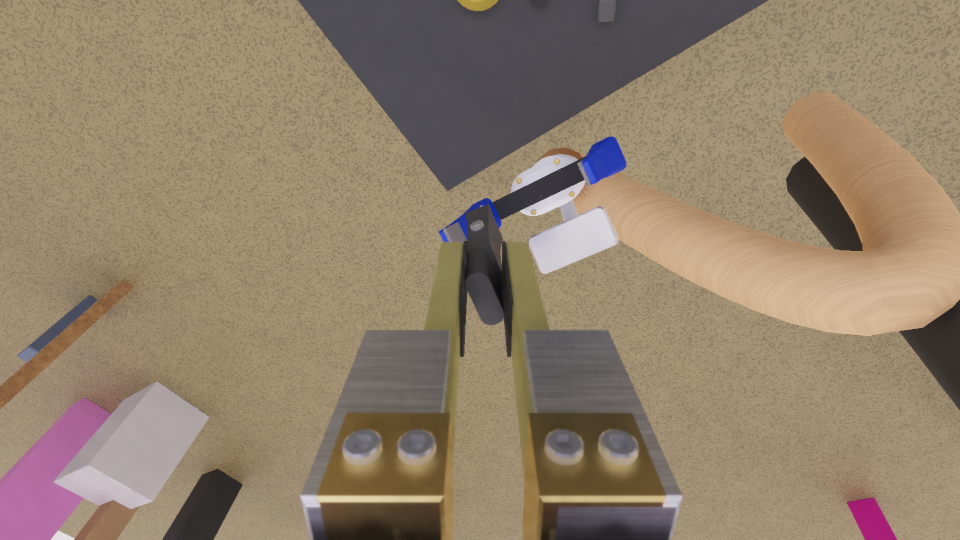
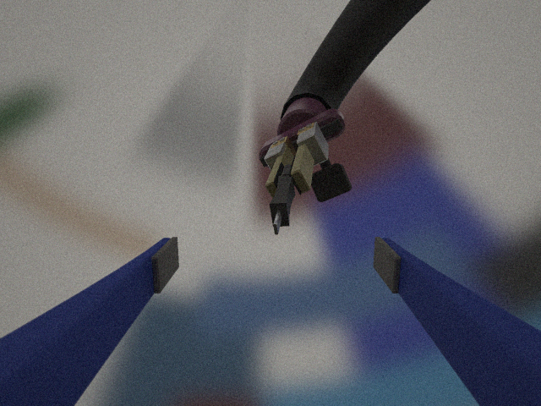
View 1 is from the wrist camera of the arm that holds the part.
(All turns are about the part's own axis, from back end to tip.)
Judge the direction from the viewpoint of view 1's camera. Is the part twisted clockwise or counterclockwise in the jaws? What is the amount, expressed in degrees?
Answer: counterclockwise, 21.7 degrees
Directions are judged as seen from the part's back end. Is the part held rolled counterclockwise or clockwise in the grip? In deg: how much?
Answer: counterclockwise, 21.7 degrees
